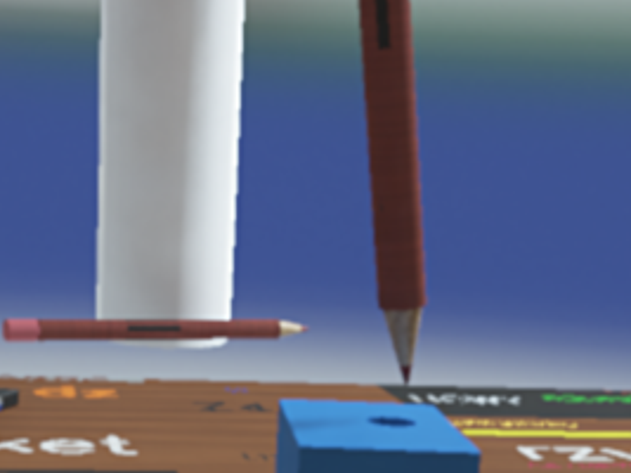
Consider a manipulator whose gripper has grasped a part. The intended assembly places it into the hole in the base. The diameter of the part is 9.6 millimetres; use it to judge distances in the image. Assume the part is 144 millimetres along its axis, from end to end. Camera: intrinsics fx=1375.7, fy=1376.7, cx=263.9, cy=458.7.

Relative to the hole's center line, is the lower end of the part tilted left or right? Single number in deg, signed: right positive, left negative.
7
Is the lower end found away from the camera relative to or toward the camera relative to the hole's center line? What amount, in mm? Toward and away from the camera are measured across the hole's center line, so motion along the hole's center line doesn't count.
Unclear from this view: somewhere between 4 mm toward and 7 mm away. A closer look or another angle would help.
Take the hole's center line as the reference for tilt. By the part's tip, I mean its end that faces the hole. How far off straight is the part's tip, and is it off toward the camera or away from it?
9°, away from the camera
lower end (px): (406, 383)
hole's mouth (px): (391, 421)
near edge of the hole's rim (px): (390, 426)
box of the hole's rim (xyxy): [366, 416, 416, 426]
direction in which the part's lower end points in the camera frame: [0.09, 0.94, 0.34]
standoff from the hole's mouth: 7 mm
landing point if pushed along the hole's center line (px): (403, 418)
